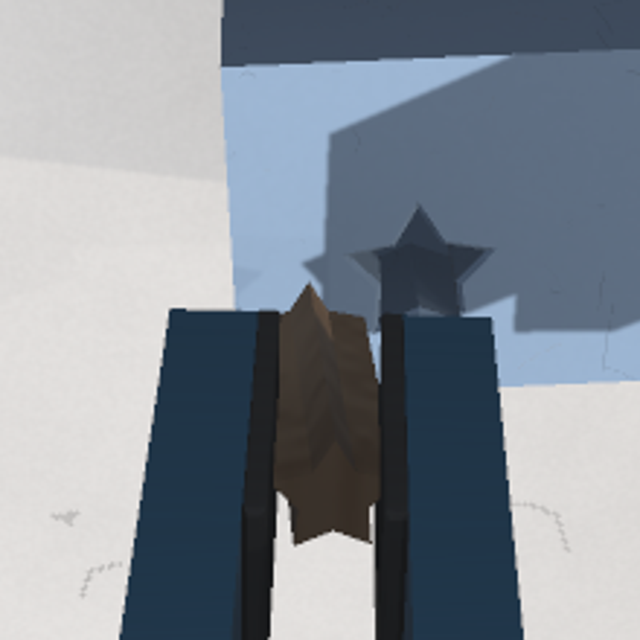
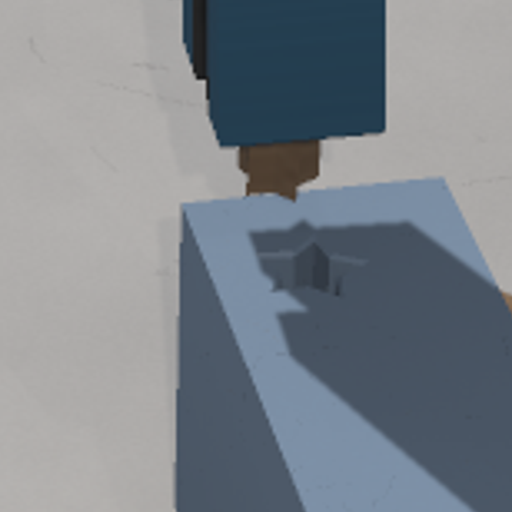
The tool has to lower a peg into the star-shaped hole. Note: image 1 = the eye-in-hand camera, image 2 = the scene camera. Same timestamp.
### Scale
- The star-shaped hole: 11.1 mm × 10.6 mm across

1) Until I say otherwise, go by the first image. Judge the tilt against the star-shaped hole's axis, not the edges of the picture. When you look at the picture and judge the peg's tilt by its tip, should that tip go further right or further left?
The tip should go further right.

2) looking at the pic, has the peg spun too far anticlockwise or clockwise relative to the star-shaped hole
clockwise

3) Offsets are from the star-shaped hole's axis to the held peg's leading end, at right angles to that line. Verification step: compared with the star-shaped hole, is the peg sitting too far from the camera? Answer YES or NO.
YES

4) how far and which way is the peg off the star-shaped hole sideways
9.4 mm left

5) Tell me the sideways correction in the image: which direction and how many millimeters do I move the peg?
Right, 9.4 mm
